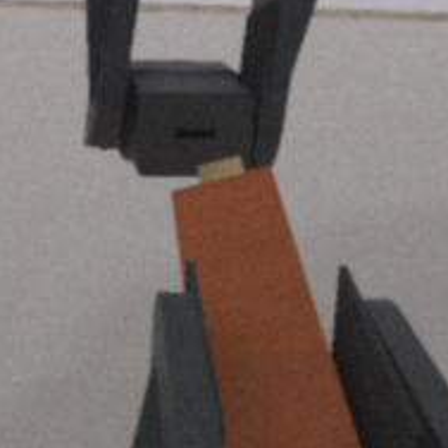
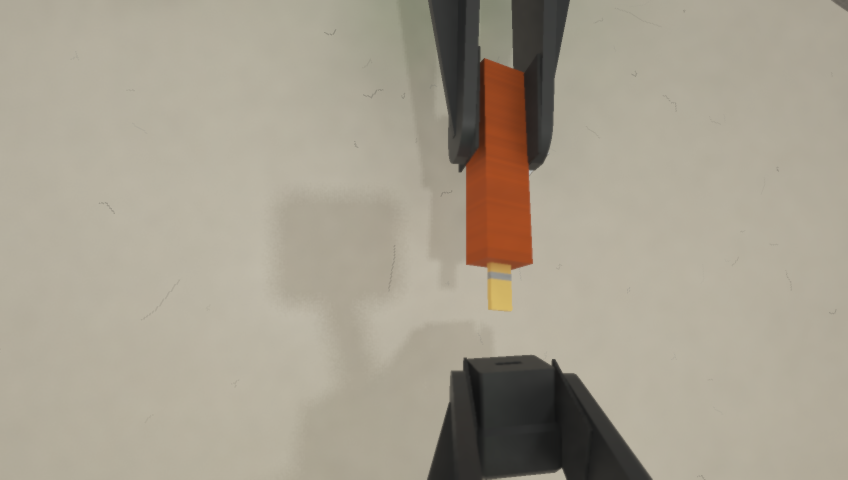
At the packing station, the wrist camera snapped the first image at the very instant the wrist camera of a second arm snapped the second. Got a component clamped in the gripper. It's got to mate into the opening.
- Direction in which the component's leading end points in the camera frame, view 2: [-0.02, 0.96, -0.27]
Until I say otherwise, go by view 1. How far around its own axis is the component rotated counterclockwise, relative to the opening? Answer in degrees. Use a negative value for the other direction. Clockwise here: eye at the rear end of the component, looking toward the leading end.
+18
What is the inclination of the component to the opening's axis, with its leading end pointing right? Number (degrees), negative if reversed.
+5
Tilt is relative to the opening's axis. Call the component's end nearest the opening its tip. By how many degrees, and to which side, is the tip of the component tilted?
5° to the right
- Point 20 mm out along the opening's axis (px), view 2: (506, 295)
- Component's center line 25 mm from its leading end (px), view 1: (237, 247)
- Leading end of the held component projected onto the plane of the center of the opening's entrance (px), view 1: (202, 144)
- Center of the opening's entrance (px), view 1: (195, 134)
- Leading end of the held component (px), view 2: (500, 310)
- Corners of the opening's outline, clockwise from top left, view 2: (494, 363), (520, 361), (522, 363), (496, 364)
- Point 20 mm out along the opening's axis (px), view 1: (216, 161)
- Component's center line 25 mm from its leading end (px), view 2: (498, 230)
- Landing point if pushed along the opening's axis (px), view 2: (501, 361)
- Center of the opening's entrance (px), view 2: (508, 363)
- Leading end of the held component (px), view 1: (219, 165)
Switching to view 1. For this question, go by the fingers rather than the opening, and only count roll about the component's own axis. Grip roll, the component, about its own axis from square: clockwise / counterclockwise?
Counterclockwise
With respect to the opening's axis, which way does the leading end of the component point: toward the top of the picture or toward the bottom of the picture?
Up
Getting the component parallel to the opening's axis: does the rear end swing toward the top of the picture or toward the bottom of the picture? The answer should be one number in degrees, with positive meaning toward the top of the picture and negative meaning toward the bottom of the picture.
+14
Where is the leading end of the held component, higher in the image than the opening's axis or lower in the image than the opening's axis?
Lower
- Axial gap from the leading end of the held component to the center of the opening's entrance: 15.4 mm
